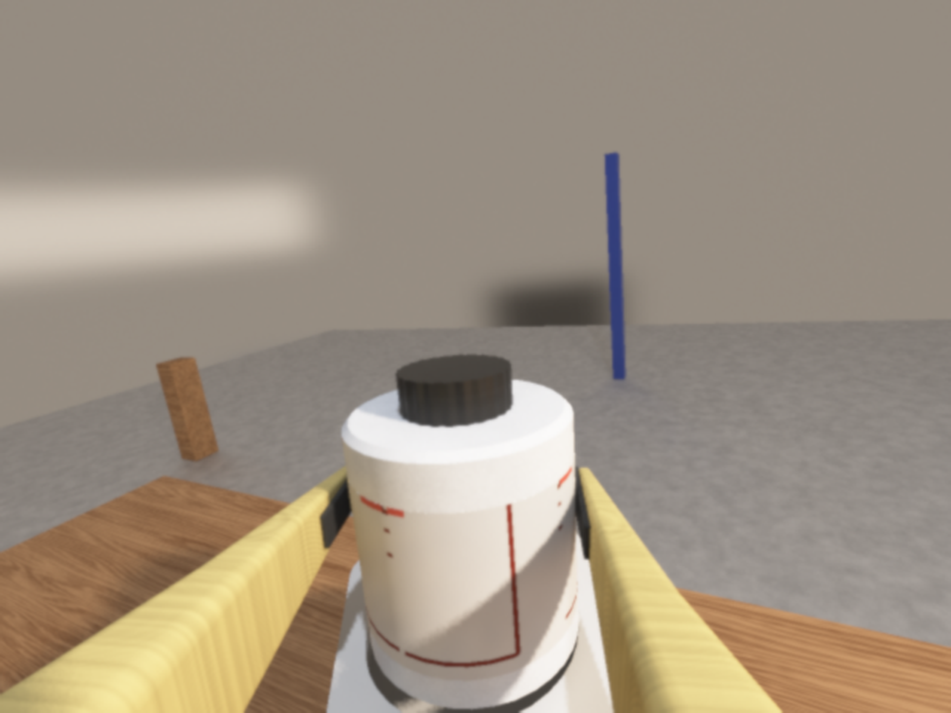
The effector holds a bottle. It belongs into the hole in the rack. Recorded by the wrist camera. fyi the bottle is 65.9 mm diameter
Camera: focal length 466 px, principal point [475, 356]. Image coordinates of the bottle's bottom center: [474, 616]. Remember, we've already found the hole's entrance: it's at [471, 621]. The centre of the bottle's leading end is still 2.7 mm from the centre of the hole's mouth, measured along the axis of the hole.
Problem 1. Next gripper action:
Tilt the bottle's tail end 2 degrees left, pivoting on its bottom. Shift the bottle 1.3 mm left and 1.4 mm away from the camera. Then push it straight in.

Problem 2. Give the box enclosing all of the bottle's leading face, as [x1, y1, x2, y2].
[378, 556, 571, 707]

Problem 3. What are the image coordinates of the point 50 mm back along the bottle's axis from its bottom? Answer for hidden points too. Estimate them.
[462, 475]

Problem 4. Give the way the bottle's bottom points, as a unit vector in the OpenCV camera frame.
[0.07, 0.97, 0.22]

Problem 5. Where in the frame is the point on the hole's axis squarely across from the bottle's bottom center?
[470, 614]

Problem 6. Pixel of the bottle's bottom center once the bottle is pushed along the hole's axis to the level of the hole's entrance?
[475, 623]
